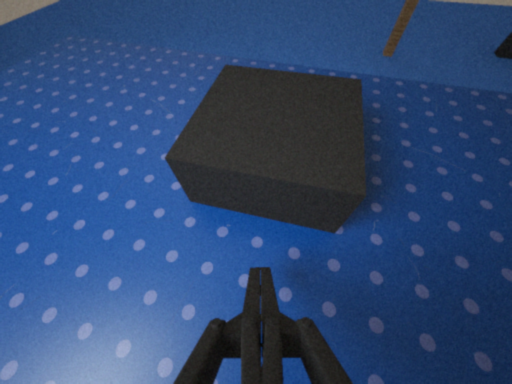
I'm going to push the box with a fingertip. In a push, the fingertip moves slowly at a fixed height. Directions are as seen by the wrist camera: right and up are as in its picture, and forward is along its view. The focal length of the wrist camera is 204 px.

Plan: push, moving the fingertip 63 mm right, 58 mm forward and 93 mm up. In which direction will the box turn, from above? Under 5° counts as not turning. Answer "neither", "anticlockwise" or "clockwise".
anticlockwise

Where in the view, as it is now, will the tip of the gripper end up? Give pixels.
(321, 159)

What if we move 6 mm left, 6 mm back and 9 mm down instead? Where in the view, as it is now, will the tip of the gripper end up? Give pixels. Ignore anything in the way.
(251, 290)
